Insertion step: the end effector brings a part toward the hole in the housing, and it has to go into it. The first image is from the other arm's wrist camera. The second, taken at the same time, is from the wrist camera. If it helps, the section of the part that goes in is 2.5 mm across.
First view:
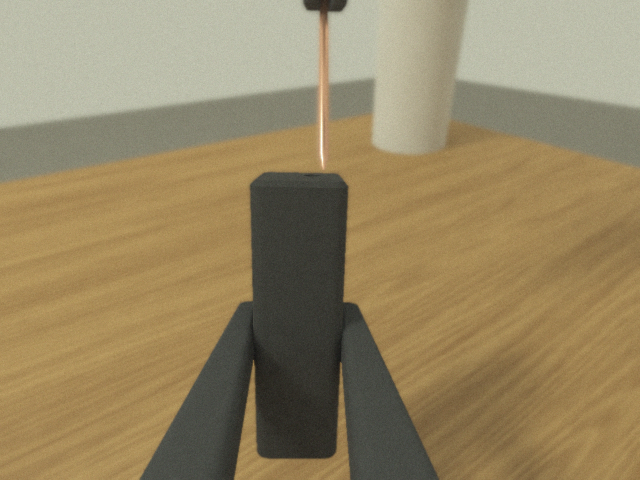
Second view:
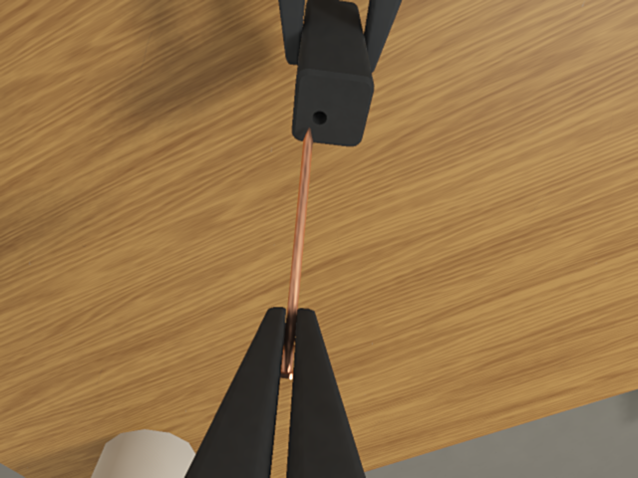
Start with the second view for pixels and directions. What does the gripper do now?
Tilt the part's tail end 3° right and 35° closer to the camera, pivoting on its tip. Move the part 2.5 mm right and 2.4 mm closer to the camera. Then guide it straight in.
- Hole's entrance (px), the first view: (312, 175)
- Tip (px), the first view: (323, 170)
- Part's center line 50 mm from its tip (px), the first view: (323, 2)
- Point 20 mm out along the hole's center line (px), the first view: (315, 73)
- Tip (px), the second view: (309, 127)
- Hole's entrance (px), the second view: (319, 117)
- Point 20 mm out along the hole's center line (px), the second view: (318, 164)
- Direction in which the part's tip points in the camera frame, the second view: [0.08, -0.98, 0.16]
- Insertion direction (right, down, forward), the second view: [0.02, -0.72, 0.69]
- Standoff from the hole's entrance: 0.9 mm
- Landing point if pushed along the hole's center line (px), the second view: (309, 126)
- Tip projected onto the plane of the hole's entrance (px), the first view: (323, 174)

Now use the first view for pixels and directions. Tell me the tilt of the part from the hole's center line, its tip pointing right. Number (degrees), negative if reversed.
1

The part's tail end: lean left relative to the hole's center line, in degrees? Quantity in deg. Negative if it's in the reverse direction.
1
